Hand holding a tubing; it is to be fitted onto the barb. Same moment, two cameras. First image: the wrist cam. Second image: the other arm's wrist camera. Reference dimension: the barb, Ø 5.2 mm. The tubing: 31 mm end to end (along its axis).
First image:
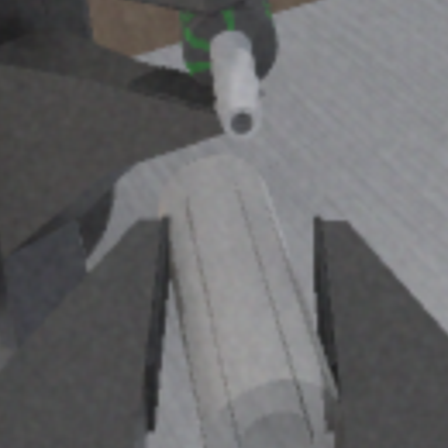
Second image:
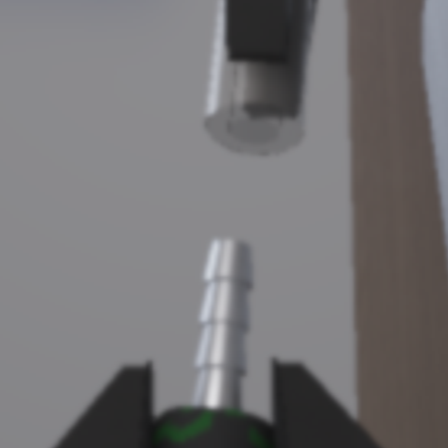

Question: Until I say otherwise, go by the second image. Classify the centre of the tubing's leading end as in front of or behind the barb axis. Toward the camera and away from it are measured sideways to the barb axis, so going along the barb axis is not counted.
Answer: in front
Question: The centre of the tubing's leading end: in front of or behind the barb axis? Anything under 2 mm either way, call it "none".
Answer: in front
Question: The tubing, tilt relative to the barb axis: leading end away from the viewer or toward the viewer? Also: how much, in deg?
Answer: 6° toward
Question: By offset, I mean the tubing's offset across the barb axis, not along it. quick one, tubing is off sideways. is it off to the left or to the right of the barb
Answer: to the right
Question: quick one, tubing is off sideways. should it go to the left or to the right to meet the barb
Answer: to the left
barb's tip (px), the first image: (241, 123)
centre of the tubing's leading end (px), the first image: (213, 202)
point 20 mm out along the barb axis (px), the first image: (258, 236)
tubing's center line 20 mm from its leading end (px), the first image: (249, 340)
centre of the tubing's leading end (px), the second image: (254, 131)
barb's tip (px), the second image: (232, 246)
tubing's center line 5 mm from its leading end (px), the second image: (257, 92)
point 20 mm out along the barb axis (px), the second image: (247, 79)
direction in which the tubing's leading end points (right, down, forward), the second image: [-0.10, 0.75, -0.66]
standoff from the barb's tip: 11.7 mm
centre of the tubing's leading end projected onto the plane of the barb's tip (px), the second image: (245, 234)
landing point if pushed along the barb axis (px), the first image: (207, 139)
